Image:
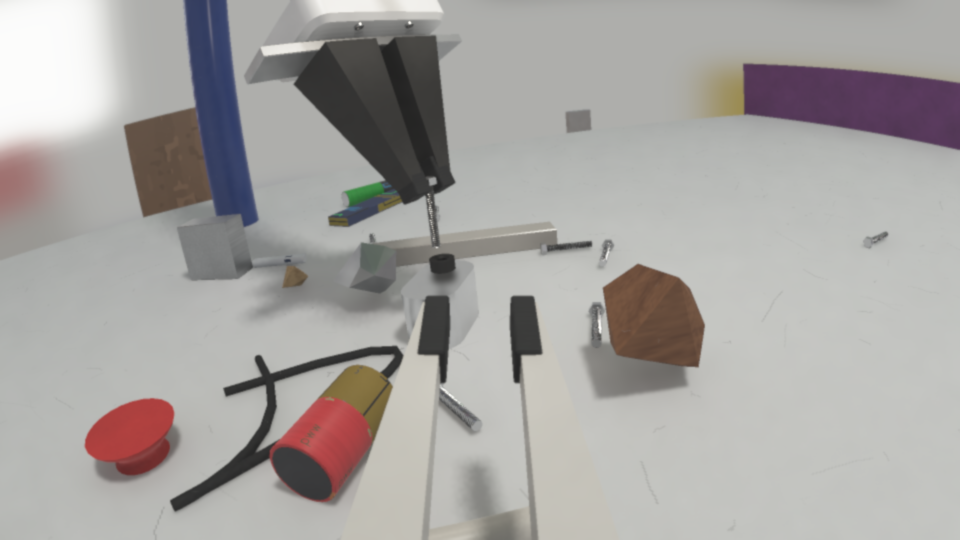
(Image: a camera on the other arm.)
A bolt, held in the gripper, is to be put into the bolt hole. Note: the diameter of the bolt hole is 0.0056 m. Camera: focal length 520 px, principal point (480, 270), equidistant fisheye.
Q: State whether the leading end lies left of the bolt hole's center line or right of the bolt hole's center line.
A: left

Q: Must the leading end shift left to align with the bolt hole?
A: no

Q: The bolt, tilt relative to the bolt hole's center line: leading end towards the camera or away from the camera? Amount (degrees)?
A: towards, 2°
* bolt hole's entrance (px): (441, 257)
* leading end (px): (436, 246)
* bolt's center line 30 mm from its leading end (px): (429, 190)
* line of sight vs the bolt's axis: 74°
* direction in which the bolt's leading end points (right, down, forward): [0.10, 0.94, 0.33]

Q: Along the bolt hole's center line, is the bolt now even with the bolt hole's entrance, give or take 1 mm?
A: no
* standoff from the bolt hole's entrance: 6.2 mm
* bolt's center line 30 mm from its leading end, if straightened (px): (429, 191)
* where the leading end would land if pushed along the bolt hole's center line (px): (437, 258)
